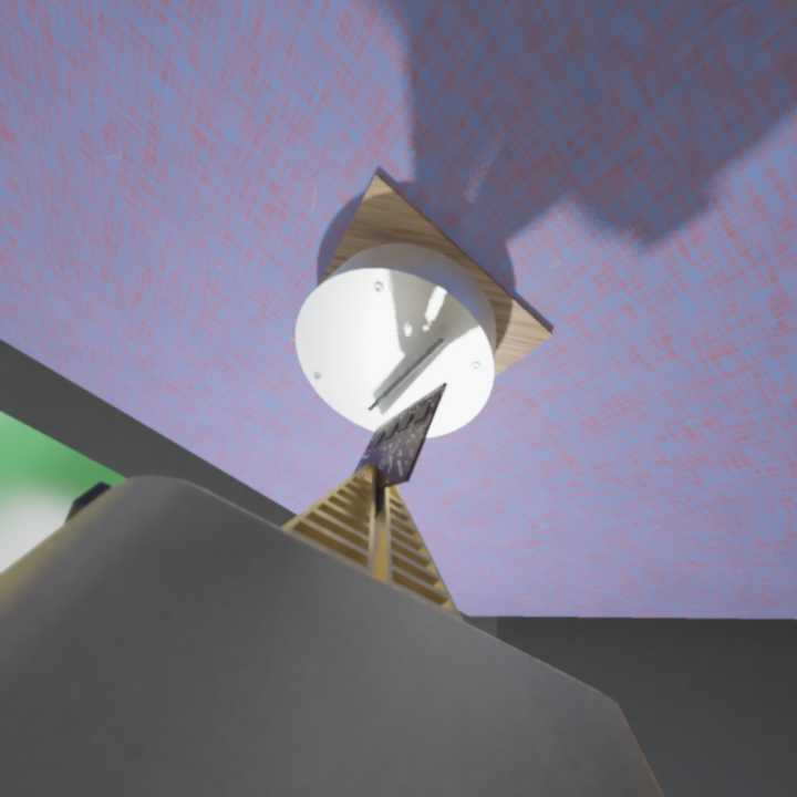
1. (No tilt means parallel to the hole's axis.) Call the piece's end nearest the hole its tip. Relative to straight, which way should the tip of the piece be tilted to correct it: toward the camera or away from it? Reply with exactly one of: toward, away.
away
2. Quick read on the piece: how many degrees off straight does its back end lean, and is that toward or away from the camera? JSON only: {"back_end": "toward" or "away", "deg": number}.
{"back_end": "away", "deg": 11}
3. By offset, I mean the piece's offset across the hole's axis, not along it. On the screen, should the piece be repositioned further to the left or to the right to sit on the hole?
It should be repositioned further to the left.
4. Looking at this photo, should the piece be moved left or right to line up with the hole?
It should be moved left.
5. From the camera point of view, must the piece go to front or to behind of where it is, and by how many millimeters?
To front, 4.2 mm
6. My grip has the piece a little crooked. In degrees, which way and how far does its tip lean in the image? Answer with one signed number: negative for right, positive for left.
-5°
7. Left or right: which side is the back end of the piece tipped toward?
Left
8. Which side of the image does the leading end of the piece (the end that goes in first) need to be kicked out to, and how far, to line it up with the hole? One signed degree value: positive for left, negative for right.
5°
